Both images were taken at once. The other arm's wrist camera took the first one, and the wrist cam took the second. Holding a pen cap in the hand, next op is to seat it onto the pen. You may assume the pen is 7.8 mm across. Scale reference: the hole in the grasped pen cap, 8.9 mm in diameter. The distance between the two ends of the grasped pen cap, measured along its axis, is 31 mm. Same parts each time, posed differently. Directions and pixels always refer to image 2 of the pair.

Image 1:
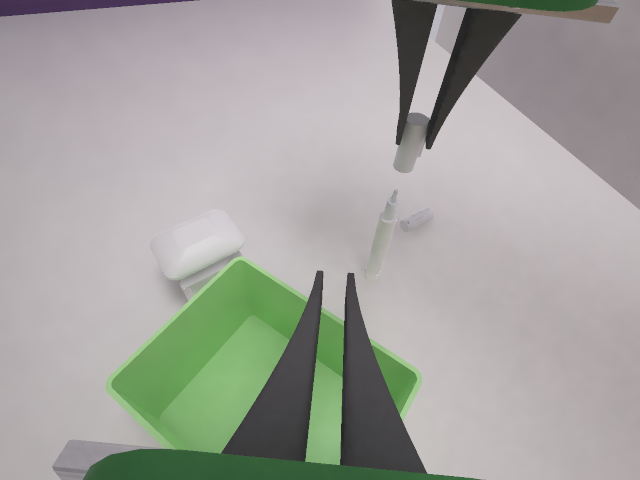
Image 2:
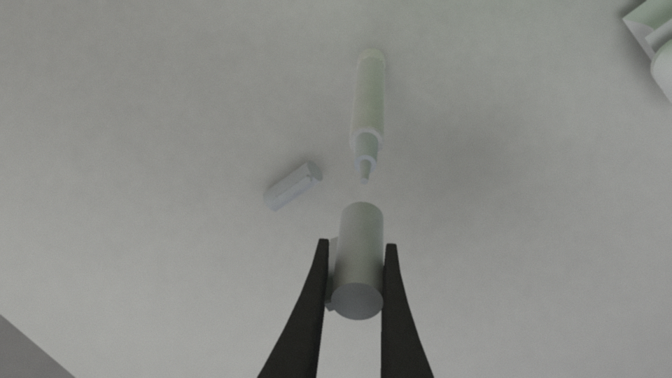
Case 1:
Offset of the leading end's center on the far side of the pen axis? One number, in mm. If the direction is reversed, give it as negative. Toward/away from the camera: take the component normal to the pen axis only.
0

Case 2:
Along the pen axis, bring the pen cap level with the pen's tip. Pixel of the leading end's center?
(364, 181)

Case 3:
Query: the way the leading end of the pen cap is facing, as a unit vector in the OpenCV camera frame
[0.08, -0.56, 0.83]

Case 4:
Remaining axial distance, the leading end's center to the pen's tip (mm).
19 mm

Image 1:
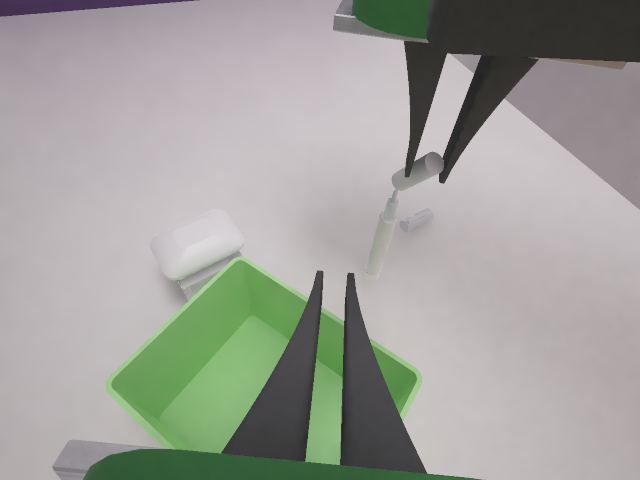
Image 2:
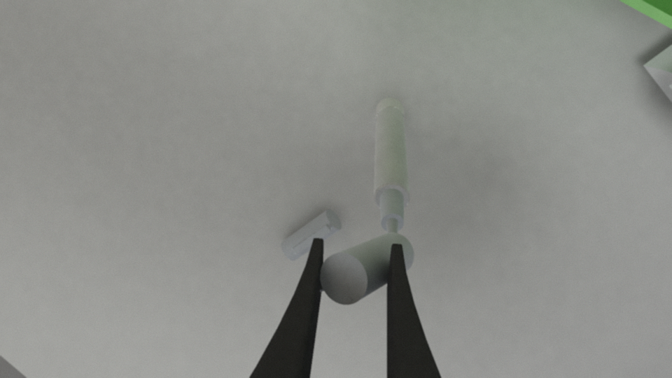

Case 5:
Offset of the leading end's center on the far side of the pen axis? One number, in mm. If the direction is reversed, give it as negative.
-4

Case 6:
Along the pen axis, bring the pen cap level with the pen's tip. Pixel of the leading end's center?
(393, 230)

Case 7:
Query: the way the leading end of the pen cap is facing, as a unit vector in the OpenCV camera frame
[0.46, -0.08, 0.89]

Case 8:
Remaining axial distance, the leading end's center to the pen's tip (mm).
11 mm

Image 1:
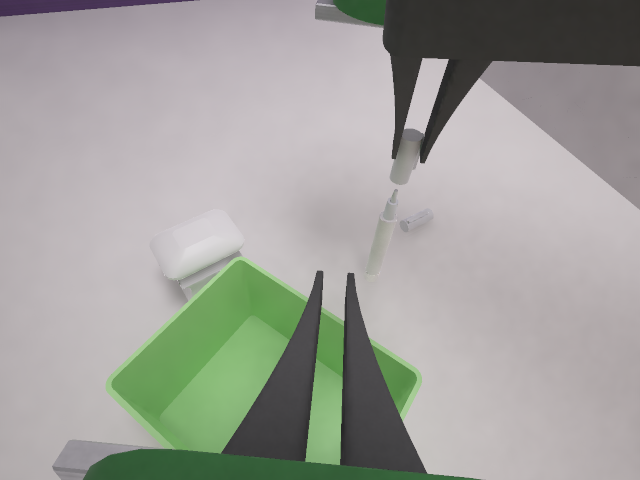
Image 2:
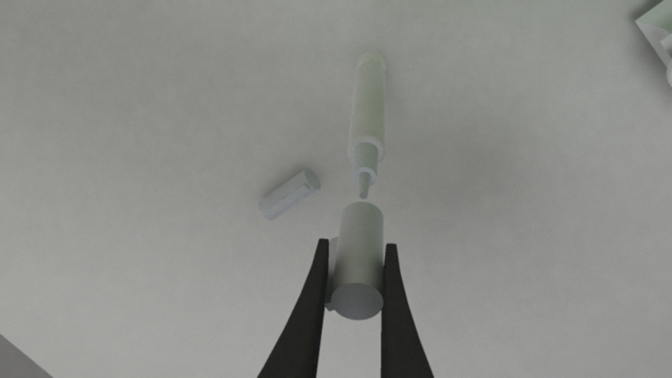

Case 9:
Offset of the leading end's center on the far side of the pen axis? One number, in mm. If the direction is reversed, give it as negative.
2

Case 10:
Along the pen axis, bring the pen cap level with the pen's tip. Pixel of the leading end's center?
(362, 202)

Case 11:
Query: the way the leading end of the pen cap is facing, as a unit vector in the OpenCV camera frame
[0.08, -0.56, 0.83]

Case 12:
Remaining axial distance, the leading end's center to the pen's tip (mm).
7 mm
